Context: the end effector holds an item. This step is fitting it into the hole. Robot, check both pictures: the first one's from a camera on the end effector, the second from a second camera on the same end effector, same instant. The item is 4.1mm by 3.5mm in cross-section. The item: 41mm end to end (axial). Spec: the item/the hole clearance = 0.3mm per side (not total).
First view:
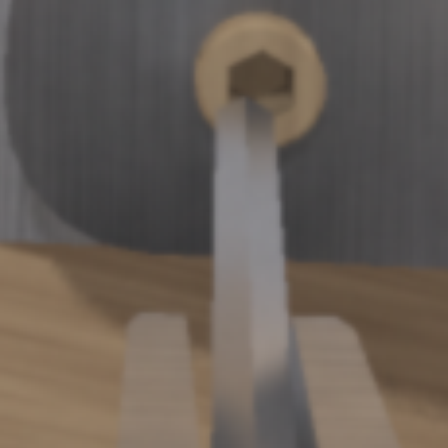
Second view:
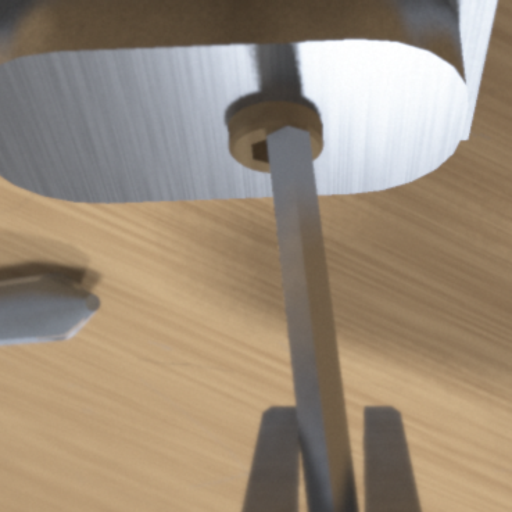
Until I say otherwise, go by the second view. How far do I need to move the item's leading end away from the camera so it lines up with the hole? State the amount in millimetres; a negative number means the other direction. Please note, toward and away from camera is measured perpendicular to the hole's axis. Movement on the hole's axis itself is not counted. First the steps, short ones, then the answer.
The second view: tip at [288, 139], hole at [276, 151]
The first view: tip at [244, 124], hole at [261, 87]
Let g be the gap along the axis, d the offset away from the second view's camera, and s the offset to the right in the second view
s ≈ 1.0 mm
In the second view it looks -0.9 mm out along the axis: 0.85 g + 0.53 d = -0.9
In the first view it looks 1.9 mm out along the axis: 0.3 g - 0.91 d - 0.28 s = 1.9
Solving: g = 0.4 mm, d = -2.3 mm
Answer: 2.3
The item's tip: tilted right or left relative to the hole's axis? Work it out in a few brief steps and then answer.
Tip at [288, 139]
30 mm back along its center line: [327, 465]
If it were straight, that would be at [303, 486]
The difference has a component of 23.9 px right
At about 13.8 px/mm, that's 23.9 / 13.8 = 1.7 mm
Its rear end leans asin(1.7 / 30) = 3° that way, so its tip points left
Answer: Left
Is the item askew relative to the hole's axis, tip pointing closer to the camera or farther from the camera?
Farther
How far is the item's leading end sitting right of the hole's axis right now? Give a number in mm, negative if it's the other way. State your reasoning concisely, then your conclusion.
Tip at [288, 139], hole at [276, 151]
Gap along the axis ≈ 0.4 mm
Pushed straight in, it lands at [287, 135]
Its miss has a component of 12.2 px right
Scale that way ≈ 11.8 px/mm
Offset = 12.2 / 11.8 = 1.0 mm
Answer: 1.0
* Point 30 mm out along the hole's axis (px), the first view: [322, 302]
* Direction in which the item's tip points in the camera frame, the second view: [-0.11, -0.85, 0.51]
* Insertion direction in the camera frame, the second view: [-0.05, -0.92, 0.39]
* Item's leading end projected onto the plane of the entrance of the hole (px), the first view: [243, 122]
